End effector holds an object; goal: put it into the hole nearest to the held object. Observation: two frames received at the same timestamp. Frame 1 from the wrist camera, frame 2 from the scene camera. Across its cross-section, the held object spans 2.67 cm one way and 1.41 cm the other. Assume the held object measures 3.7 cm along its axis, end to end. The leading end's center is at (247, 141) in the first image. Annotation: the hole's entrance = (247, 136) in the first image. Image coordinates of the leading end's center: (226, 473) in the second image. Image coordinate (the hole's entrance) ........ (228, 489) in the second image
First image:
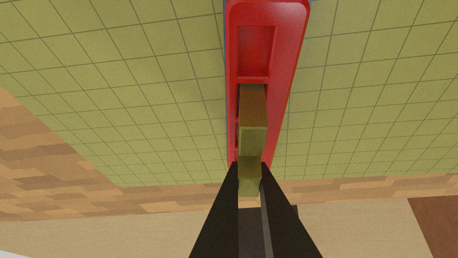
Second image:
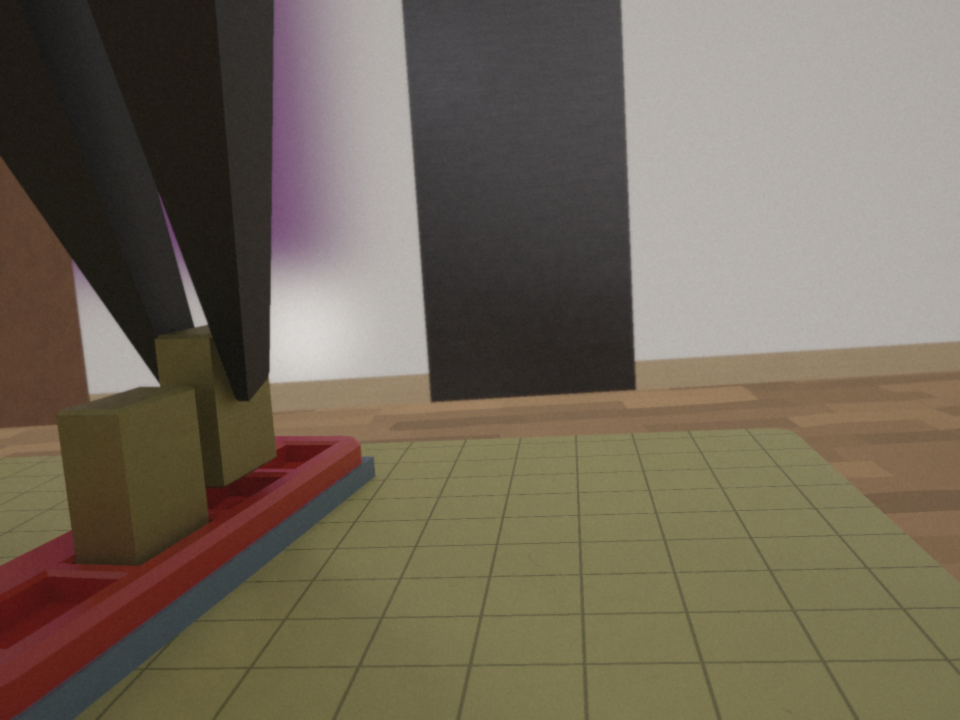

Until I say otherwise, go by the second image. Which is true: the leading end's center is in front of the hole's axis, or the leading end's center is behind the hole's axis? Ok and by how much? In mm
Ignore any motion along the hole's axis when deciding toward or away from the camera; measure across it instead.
0.0 mm

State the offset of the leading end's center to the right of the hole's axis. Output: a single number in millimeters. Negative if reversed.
0.1

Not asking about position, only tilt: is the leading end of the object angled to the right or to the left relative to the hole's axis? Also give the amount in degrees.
0°

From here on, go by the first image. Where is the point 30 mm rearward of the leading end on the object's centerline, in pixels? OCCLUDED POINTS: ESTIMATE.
(248, 179)

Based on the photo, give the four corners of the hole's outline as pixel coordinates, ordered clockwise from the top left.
(236, 123), (261, 123), (257, 147), (236, 147)

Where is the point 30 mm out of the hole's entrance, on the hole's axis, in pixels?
(248, 173)

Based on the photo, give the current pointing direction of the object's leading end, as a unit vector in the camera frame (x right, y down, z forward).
[0.03, -0.78, 0.62]

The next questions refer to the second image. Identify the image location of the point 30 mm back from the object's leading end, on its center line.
(214, 355)

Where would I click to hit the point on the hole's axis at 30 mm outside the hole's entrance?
(215, 371)

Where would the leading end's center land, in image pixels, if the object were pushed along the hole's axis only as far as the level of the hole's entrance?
(228, 489)

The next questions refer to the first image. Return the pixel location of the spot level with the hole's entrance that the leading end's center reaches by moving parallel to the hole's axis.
(247, 136)

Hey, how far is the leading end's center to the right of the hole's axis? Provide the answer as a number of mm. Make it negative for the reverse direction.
-0.1
